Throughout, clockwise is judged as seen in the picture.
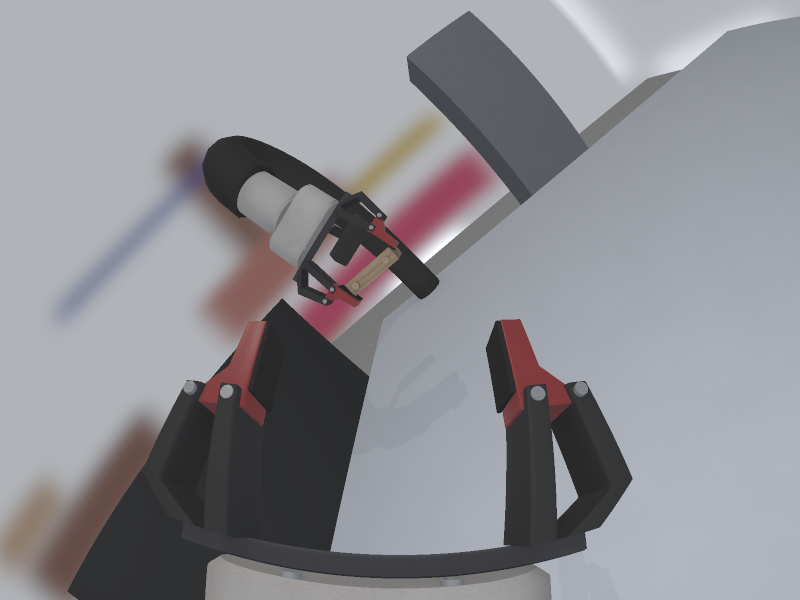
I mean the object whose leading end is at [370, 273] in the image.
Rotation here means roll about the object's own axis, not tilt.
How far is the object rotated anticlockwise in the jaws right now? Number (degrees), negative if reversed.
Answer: -16
